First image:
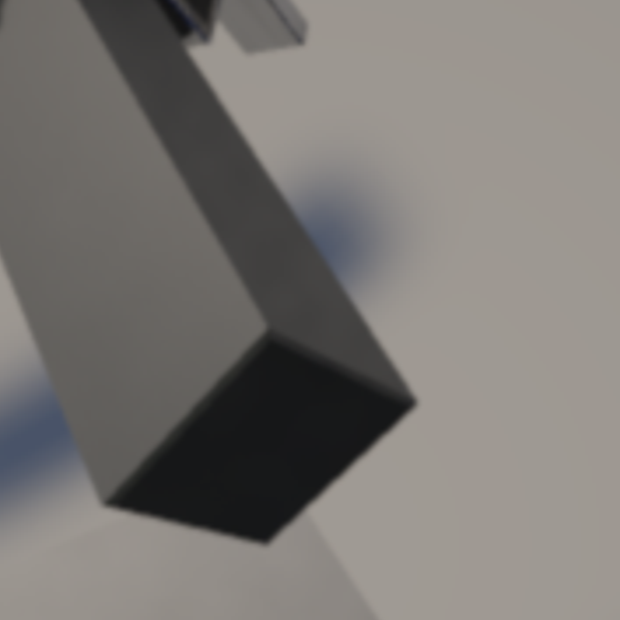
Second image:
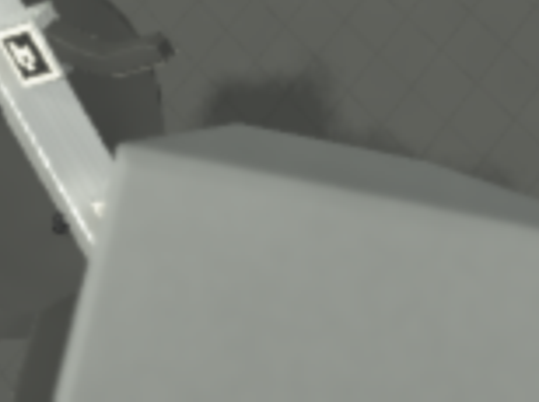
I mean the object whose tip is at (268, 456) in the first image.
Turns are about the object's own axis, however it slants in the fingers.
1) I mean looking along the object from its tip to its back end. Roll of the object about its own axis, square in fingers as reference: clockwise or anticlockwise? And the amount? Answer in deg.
Anticlockwise, 10.1 deg
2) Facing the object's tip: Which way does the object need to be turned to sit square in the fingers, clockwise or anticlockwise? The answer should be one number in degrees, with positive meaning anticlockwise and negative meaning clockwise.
-10.1
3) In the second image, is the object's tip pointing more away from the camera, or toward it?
Away
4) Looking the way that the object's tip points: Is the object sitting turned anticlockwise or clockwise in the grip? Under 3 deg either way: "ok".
Clockwise
